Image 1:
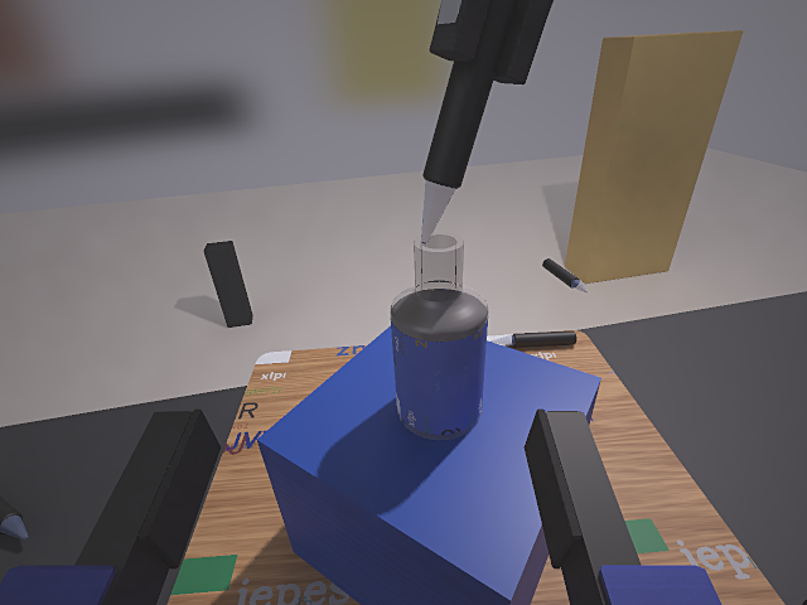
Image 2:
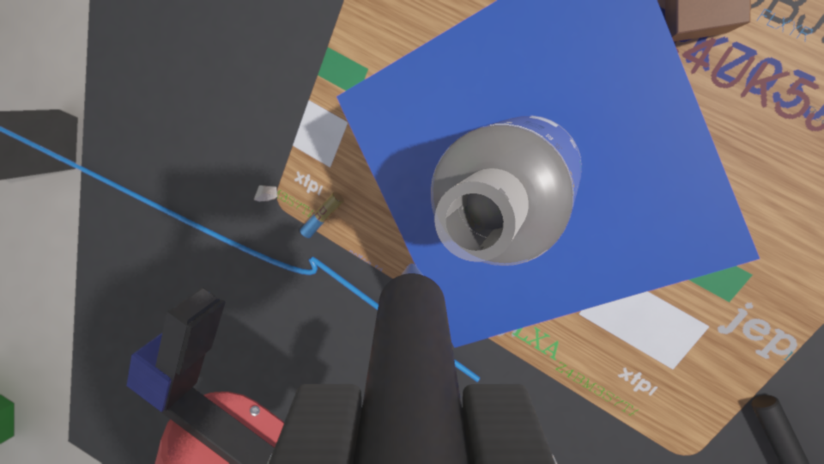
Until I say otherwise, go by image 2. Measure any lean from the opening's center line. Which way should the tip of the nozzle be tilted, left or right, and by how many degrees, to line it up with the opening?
Right, 20 degrees

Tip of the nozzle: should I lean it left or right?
Right.

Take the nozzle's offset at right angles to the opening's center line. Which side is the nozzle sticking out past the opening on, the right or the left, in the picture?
left

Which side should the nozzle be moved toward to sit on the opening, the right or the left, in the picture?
right

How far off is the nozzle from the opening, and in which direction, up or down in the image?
12 mm down

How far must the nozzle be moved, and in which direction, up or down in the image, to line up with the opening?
12 mm up
